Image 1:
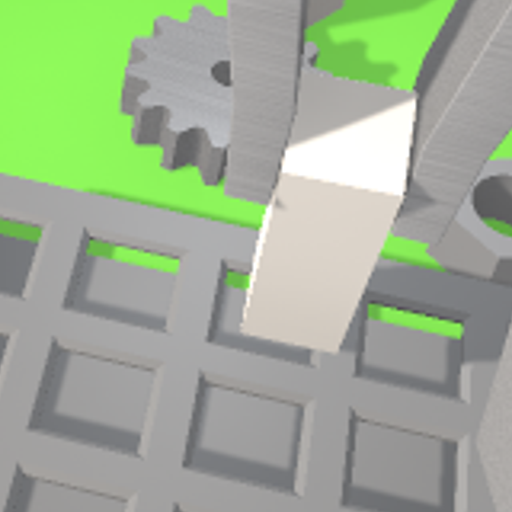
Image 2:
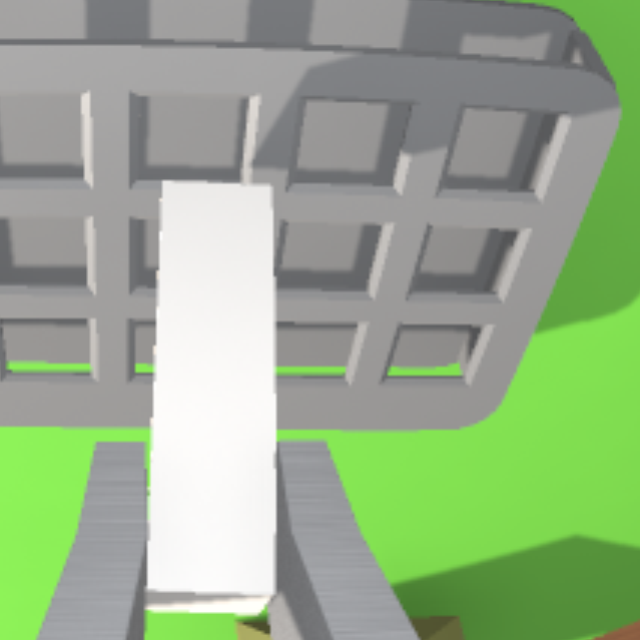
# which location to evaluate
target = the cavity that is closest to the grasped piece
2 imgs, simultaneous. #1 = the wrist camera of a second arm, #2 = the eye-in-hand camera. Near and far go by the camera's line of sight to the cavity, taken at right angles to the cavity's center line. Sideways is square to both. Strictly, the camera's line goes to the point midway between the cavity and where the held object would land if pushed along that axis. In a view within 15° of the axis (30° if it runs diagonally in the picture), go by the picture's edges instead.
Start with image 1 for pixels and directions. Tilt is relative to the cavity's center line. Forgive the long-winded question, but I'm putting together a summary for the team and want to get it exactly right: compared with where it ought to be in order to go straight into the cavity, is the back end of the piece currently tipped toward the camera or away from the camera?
Toward

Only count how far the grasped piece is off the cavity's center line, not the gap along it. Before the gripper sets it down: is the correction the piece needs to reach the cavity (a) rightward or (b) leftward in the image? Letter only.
b

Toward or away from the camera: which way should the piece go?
Away from the camera

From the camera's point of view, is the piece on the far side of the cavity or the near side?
The near side
